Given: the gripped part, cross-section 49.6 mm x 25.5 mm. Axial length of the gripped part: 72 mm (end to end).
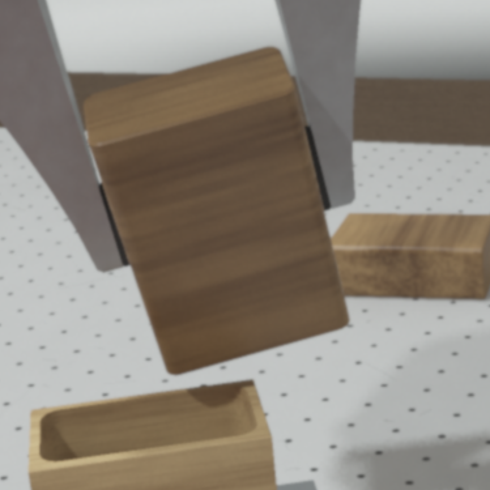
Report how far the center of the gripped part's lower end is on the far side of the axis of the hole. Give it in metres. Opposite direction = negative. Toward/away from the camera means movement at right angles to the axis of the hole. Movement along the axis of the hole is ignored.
0.022

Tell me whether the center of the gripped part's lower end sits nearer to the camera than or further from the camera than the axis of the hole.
Further

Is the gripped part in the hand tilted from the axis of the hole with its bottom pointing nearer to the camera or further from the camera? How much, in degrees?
15° further

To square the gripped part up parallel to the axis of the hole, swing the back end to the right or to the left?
Right

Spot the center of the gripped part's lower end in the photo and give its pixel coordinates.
(253, 324)

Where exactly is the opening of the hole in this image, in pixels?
(147, 422)

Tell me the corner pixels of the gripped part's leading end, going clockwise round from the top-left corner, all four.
(160, 322), (331, 274), (350, 327), (169, 377)

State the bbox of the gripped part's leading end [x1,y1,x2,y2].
[160, 274, 350, 377]

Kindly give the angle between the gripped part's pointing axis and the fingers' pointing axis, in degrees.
19

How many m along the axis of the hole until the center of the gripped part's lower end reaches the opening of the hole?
0.014 m

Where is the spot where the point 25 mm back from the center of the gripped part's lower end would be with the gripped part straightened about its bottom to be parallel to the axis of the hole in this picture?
(244, 235)

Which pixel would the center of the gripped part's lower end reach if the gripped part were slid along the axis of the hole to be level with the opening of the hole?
(257, 373)
